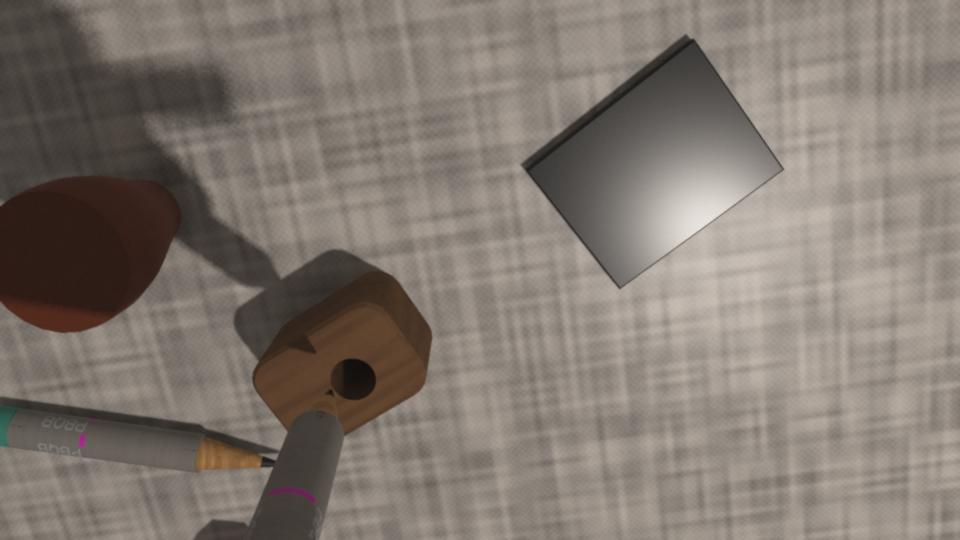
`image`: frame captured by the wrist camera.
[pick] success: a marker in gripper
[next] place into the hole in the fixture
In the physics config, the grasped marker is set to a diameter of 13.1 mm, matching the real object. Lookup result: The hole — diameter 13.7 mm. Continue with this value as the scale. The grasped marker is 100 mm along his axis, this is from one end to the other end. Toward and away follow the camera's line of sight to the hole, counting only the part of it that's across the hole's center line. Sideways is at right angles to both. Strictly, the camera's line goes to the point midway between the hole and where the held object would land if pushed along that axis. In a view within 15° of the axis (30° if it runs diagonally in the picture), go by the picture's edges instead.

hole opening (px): (353, 379)
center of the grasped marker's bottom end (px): (330, 391)
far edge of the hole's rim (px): (345, 398)
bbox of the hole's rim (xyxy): [330, 358, 376, 400]
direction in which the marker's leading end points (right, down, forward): [-0.06, -0.23, 0.97]
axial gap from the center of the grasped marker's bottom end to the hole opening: 18 mm
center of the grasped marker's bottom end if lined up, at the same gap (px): (343, 407)
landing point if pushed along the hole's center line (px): (341, 364)
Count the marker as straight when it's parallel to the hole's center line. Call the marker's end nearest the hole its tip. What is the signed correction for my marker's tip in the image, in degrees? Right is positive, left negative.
2°
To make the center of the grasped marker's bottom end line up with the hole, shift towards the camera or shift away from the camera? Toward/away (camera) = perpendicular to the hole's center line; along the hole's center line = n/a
away
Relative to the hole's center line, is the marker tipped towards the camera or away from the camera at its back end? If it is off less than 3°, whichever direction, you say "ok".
towards
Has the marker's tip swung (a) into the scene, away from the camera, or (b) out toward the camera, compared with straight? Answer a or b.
a
